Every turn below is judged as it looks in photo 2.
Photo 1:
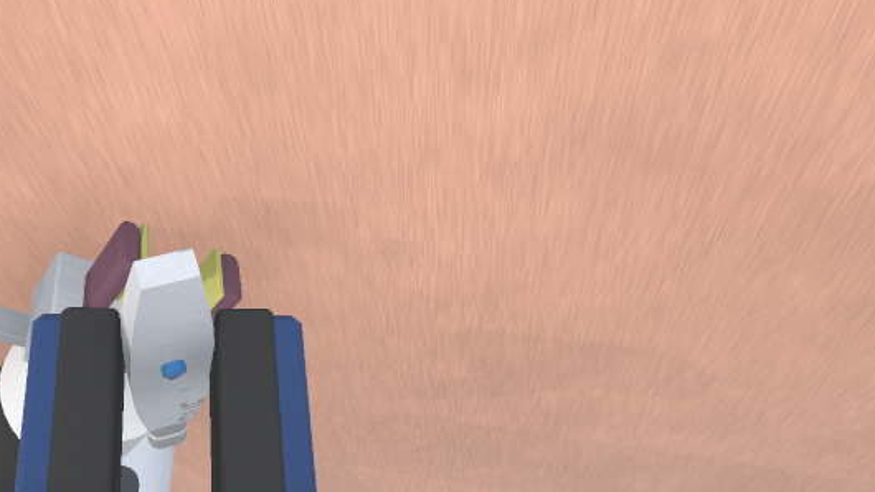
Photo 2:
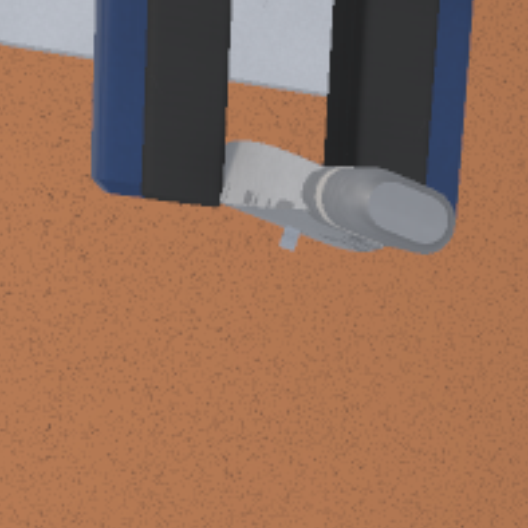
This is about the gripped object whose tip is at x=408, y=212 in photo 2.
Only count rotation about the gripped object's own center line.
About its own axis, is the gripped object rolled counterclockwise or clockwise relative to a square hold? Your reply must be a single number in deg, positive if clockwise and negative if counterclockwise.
15
